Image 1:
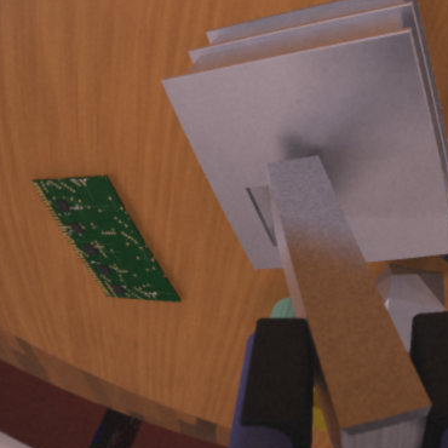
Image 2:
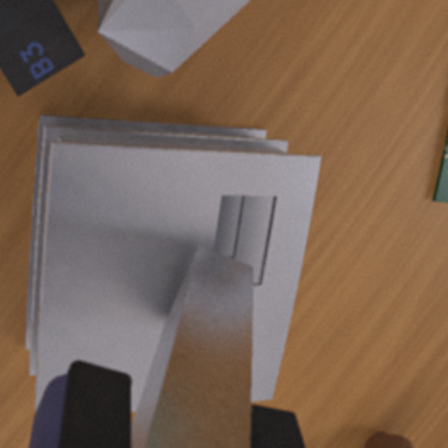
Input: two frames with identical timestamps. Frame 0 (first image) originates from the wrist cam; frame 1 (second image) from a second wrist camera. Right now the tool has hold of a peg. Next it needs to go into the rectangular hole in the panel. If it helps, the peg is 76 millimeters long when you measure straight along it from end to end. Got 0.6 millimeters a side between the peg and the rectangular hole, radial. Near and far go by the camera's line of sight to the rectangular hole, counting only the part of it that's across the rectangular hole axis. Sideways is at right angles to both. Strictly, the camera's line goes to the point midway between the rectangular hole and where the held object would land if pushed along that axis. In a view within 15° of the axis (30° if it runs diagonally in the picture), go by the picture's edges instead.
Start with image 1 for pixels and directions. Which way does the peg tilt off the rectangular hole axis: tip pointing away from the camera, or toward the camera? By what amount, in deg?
away, 13°

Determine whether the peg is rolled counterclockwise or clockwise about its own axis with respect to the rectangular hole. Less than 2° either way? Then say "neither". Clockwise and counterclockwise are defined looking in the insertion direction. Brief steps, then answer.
Across its tip, its midline runs from [273, 196] to [315, 190]
Matched to the rectangular hole, that would run from [274, 201] to [315, 186]
So it's rolled about 14° clockwise
So: clockwise

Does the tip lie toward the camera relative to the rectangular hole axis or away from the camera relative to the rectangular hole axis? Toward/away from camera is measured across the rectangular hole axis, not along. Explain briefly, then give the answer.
Image 1: tip at [294, 193], rectangular hole at [282, 216]
Image 2: tip at [207, 295], rectangular hole at [242, 242]
Let g be the gap along the axis, d the offset away from image 1's camera, and s the offset to the right in image 1
s ≈ 1.1 mm
In image 1 it looks -6.8 mm out along the axis: 0.71 g + 0.7 d = -6.8
In image 2 it looks 14.5 mm across the axis (down is positive): -0.99 d + 0.1 s = 14.5
Solving: g = 4.8 mm, d = -14.5 mm
So: toward

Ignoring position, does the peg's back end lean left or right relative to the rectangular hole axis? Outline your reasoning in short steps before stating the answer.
Tip at [294, 193]
50 mm back along its center line: [343, 337]
If it were straight, that would be at [240, 354]
The difference has a component of 89.7 px right
At about 5.28 px/mm, that's 89.7 / 5.28 = 17.0 mm
Its back end leans asin(17.0 / 50) = 20° that way, so its tip points left
So: right

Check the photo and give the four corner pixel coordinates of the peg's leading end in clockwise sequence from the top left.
[269, 164], [313, 157], [318, 220], [277, 227]

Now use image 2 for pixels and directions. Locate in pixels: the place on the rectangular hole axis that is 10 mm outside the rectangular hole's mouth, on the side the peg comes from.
[259, 258]

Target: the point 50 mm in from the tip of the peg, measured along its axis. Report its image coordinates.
[184, 419]

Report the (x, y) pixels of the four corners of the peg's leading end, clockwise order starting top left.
[201, 249], [247, 267], [213, 338], [169, 321]

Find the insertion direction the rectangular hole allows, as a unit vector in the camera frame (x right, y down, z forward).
[-0.23, -0.17, 0.96]

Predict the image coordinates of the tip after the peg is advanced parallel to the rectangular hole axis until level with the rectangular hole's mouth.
[201, 287]

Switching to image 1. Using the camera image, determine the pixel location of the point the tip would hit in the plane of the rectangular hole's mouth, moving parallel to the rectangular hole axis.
[298, 182]

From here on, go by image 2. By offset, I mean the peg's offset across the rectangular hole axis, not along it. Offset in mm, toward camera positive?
-1.7 mm

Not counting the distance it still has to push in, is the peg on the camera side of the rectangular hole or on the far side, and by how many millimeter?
On the far side, 1.7 mm.
